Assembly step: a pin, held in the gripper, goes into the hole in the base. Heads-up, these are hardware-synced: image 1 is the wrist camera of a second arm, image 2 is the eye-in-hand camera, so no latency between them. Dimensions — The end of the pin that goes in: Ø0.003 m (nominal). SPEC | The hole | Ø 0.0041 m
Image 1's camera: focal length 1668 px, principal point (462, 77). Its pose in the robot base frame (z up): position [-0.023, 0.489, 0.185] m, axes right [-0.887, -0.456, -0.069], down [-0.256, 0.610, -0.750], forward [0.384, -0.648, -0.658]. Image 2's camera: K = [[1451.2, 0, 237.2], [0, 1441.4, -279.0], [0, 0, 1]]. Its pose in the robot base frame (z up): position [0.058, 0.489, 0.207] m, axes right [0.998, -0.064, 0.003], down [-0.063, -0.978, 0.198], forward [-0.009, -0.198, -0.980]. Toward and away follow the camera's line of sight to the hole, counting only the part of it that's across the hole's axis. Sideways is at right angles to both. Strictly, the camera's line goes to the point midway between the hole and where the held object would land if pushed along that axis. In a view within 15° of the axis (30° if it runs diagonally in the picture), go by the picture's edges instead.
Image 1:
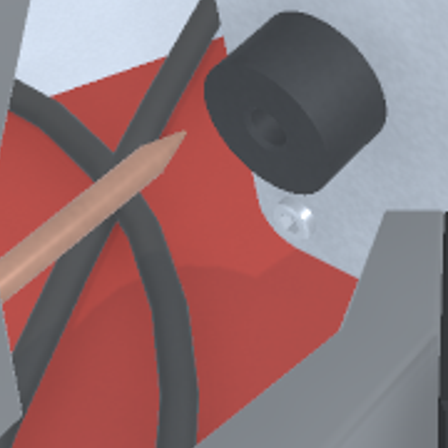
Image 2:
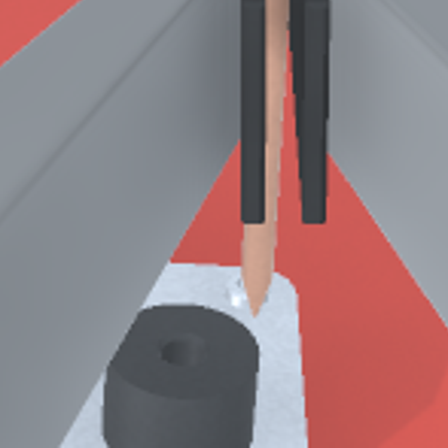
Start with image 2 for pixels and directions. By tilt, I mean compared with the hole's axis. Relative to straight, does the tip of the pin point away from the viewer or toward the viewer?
away
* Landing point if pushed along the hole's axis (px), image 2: (251, 350)
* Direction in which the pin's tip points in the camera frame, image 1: [0.55, -0.51, 0.65]
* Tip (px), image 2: (254, 315)
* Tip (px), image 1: (184, 132)
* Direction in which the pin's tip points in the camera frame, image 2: [-0.04, 0.96, 0.28]
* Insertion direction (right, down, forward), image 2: [-0.07, 0.98, 0.20]
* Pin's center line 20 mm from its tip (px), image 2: (265, 127)
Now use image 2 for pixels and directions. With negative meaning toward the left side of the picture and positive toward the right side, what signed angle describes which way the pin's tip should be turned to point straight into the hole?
-2°
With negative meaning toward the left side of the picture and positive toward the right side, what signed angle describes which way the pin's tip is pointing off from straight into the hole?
+2°
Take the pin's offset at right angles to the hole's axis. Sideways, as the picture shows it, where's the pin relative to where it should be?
Too far right
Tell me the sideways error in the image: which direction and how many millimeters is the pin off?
Right, 6.4 mm
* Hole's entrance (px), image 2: (183, 349)
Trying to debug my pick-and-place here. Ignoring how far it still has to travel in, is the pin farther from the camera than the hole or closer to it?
Farther
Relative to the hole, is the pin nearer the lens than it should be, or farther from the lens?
Farther
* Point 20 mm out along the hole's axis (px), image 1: (106, 275)
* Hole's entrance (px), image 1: (265, 130)
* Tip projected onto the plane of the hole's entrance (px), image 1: (211, 108)
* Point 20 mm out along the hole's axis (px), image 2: (198, 153)
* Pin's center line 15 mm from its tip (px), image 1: (64, 229)
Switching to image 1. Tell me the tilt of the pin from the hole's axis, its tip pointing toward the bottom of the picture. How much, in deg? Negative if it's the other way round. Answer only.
+2
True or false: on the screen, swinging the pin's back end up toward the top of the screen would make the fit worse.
True
